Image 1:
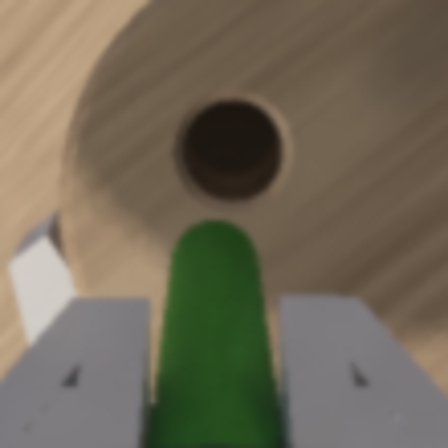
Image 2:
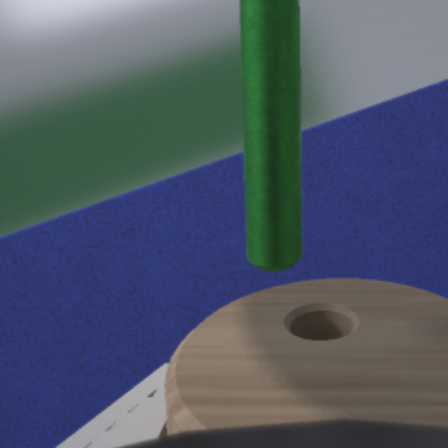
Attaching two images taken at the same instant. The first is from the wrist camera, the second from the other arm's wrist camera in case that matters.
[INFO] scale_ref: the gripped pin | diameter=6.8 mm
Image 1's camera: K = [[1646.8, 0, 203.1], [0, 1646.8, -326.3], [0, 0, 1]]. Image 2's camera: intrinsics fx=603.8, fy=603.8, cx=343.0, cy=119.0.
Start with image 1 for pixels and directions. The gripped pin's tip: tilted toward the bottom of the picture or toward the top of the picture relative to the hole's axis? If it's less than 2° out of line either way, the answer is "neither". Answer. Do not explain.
neither
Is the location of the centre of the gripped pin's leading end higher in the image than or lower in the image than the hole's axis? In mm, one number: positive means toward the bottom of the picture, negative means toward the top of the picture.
+7.1
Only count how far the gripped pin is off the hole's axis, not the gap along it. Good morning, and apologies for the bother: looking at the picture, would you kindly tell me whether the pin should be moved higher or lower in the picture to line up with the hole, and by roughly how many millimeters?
Higher, by 7.1 mm
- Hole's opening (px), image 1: (233, 151)
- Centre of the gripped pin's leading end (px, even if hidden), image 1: (214, 262)
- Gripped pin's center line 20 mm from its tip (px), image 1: (214, 322)
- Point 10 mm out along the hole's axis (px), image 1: (234, 167)
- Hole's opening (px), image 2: (321, 320)
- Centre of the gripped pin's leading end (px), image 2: (275, 263)
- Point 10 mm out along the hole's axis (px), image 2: (321, 249)
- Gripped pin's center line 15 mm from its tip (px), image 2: (272, 143)
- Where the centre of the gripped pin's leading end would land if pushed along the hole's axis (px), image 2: (276, 339)
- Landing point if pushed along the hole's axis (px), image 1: (214, 239)
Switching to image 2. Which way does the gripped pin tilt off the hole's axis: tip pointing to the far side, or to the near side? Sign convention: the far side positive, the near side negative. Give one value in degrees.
0.0
